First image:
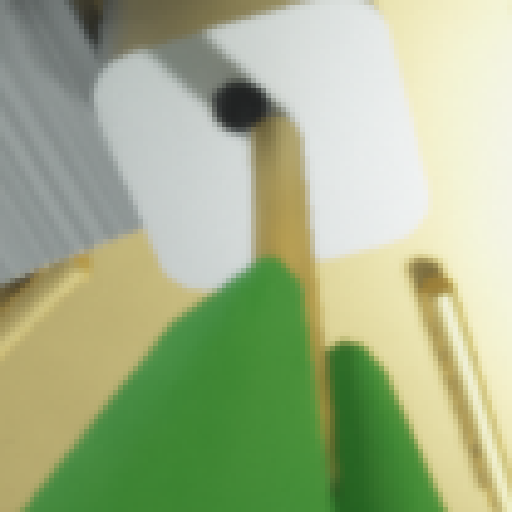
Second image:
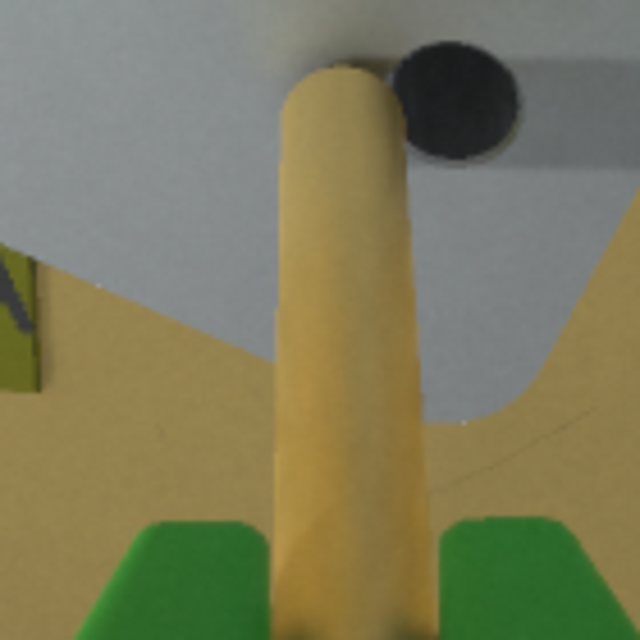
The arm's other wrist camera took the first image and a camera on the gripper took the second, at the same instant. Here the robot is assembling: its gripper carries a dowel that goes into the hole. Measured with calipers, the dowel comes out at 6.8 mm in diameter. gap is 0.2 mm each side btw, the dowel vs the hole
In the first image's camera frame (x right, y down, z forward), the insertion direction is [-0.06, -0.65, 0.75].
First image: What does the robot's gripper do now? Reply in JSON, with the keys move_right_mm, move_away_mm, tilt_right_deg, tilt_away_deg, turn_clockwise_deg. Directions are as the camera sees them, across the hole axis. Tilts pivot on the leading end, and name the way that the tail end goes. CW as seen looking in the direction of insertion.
{"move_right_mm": -3.8, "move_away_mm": -4.8, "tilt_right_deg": 3, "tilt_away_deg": 5, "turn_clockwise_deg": 0}
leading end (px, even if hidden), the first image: [277, 138]
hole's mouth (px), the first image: [240, 108]
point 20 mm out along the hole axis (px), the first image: [252, 194]
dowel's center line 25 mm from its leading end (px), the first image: [282, 239]
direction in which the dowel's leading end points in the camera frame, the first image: [0.00, -0.60, 0.80]
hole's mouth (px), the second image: [452, 105]
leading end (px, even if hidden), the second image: [341, 115]
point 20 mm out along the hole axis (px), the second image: [432, 315]
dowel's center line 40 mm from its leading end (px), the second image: [354, 608]
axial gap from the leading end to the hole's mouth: 0 mm
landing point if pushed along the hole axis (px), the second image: [342, 111]
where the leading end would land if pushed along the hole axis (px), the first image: [276, 136]
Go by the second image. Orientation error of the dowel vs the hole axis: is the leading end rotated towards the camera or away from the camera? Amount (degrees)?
away, 1 deg
